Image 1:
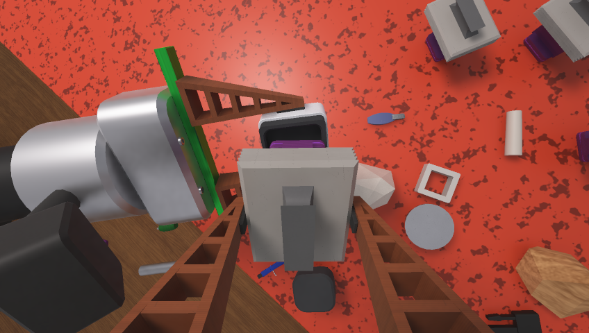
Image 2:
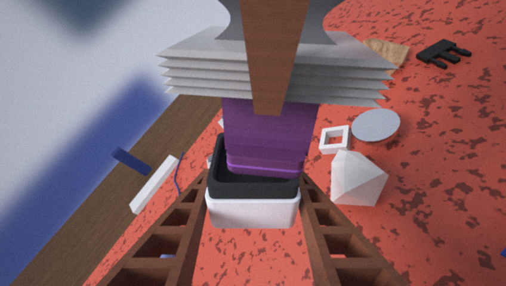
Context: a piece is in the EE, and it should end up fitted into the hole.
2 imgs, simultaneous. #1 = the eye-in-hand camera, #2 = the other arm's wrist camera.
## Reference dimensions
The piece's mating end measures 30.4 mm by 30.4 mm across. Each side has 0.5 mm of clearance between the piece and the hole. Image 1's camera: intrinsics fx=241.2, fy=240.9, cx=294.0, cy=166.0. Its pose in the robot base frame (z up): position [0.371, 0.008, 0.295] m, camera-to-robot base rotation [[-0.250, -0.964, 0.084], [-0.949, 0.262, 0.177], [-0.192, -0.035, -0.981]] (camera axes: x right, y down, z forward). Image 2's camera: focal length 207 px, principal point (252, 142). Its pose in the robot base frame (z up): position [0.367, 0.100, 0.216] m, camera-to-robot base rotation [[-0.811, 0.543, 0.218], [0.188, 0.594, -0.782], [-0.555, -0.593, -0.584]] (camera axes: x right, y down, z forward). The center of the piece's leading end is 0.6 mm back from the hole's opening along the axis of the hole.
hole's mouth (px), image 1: (295, 153)
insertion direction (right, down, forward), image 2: [0.00, 0.80, 0.61]
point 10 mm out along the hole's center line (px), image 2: (253, 137)
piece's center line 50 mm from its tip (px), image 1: (298, 224)
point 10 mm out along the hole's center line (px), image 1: (295, 161)
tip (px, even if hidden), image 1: (297, 162)
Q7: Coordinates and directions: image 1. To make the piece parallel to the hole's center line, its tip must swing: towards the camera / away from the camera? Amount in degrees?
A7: away, 1 degree
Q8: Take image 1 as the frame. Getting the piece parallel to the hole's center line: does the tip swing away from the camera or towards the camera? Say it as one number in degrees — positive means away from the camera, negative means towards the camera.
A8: 1
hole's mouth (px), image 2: (253, 155)
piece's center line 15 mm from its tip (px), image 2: (268, 125)
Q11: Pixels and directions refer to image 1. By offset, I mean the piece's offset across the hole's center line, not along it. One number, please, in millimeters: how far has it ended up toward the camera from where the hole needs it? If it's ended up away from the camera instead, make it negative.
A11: -5.8 mm
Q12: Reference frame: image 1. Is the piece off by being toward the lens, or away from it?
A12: Away from the lens, 5.8 mm.
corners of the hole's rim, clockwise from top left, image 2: (222, 135), (283, 135), (292, 180), (213, 180)
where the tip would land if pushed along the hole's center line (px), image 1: (297, 161)
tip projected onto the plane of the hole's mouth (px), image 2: (265, 154)
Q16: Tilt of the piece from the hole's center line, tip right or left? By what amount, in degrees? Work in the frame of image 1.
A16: left, 1 degree
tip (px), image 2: (265, 153)
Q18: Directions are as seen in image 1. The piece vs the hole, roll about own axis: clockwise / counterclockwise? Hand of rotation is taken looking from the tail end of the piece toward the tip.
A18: clockwise
